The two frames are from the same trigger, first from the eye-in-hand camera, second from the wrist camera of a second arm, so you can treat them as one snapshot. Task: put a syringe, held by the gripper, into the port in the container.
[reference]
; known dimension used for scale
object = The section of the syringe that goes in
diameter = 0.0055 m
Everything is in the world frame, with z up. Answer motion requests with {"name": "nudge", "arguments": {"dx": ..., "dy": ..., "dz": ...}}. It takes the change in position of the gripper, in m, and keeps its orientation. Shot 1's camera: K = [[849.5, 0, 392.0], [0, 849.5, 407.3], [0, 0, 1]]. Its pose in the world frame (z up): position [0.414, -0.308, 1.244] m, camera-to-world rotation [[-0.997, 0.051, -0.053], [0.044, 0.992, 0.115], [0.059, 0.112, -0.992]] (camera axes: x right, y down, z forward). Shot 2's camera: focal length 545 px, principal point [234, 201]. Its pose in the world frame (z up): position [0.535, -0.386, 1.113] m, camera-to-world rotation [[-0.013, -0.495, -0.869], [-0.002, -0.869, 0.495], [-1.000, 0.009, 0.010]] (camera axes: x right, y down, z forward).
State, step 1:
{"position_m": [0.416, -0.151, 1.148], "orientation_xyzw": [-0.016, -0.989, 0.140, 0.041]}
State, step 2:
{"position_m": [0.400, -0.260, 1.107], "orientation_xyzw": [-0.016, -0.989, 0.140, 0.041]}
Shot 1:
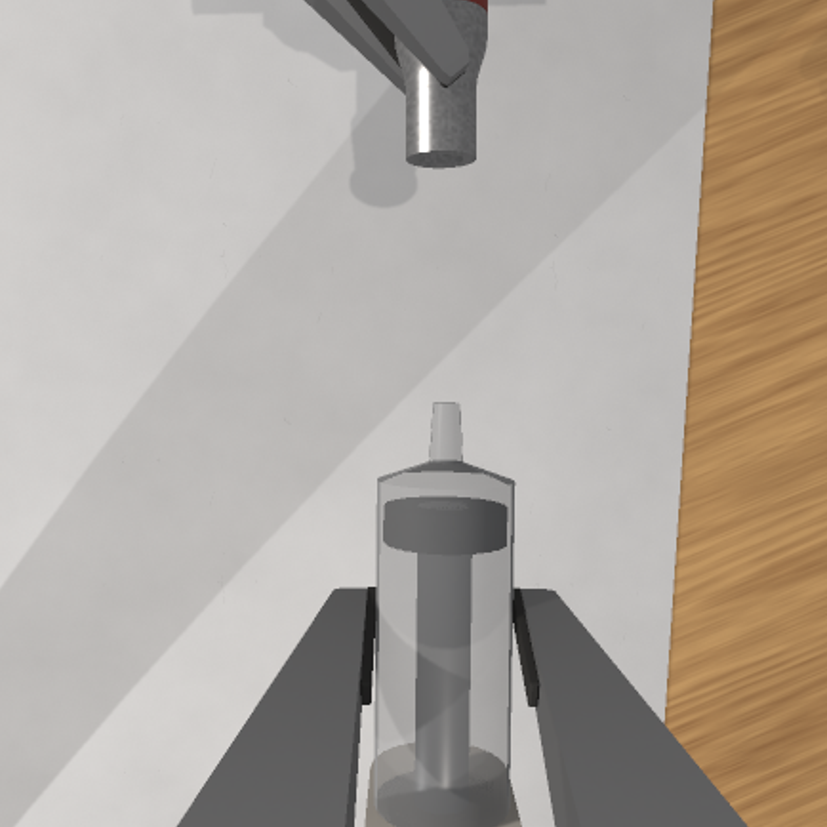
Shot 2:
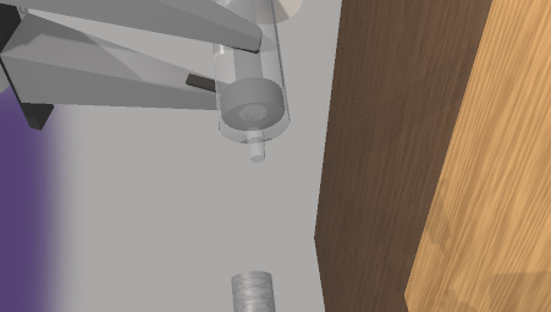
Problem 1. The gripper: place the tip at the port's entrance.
{"name": "nudge", "arguments": {"dx": 0.000, "dy": -0.038, "dz": 0.003}}

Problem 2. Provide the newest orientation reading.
[-0.016, -0.989, 0.140, 0.041]

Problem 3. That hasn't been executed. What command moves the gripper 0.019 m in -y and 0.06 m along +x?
{"name": "nudge", "arguments": {"dx": 0.060, "dy": -0.019, "dz": 0.000}}
